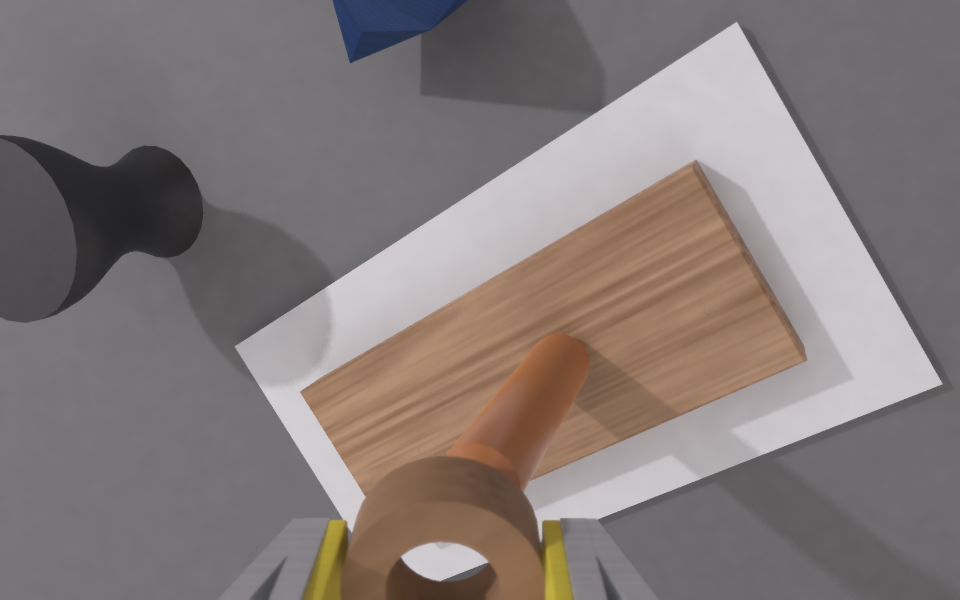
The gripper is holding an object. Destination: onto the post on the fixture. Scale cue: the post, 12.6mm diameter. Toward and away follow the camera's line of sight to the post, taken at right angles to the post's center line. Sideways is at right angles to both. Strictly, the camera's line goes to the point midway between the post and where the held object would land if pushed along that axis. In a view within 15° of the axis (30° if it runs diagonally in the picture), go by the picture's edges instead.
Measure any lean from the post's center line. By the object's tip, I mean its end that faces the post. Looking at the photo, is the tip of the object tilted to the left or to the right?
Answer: To the left.
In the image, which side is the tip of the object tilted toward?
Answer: Left
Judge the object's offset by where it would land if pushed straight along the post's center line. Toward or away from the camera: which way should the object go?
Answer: Toward the camera
